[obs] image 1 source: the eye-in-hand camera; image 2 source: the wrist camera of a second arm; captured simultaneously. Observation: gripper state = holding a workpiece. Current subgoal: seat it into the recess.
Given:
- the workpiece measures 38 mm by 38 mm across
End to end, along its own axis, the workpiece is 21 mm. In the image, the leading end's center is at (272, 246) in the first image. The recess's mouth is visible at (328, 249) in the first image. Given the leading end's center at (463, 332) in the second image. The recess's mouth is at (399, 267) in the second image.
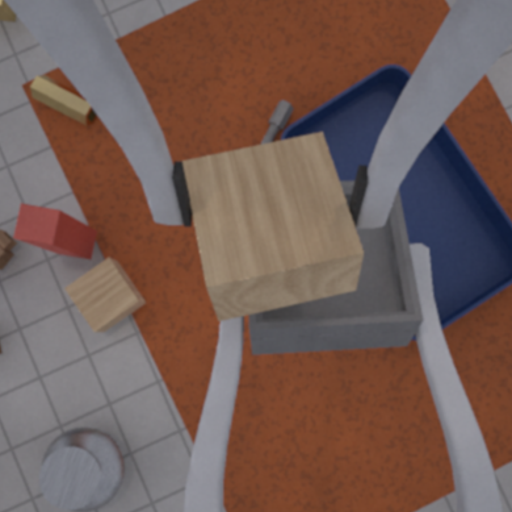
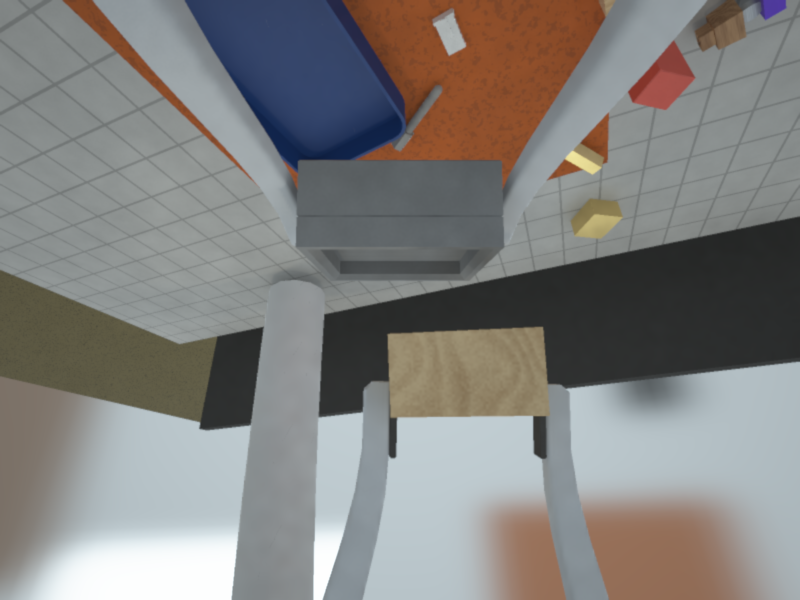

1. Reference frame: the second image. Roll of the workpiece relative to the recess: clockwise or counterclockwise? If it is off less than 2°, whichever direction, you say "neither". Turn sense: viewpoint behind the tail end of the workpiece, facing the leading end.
Counterclockwise
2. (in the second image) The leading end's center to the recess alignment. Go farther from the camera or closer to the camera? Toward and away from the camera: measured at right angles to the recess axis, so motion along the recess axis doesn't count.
Farther
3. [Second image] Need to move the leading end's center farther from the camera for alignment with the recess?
Yes
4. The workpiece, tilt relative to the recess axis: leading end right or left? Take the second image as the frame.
Left
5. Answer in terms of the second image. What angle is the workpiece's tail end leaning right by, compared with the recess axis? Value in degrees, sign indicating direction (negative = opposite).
2
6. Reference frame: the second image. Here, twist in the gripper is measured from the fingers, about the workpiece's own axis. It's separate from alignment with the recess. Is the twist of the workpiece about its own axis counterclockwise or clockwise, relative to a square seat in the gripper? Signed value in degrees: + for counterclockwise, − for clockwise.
13
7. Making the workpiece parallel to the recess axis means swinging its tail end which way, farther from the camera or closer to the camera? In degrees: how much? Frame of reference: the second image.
0°
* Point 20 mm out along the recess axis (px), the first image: (333, 214)
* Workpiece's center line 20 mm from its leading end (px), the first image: (268, 206)
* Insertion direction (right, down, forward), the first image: [0.00, 0.42, 0.91]
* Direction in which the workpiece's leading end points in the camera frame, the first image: [0.04, 0.42, 0.90]
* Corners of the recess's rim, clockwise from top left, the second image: (315, 251), (484, 251), (460, 279), (339, 279)
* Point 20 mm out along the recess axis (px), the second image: (399, 329)
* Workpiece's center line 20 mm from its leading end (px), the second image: (467, 402)
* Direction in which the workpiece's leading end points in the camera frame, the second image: [-0.04, -0.99, 0.11]
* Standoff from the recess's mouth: 21.4 mm
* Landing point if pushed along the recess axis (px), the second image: (462, 260)
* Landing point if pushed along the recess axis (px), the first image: (273, 280)
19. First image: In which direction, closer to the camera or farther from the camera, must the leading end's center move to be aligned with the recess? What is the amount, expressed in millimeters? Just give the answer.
Farther, 13.2 mm
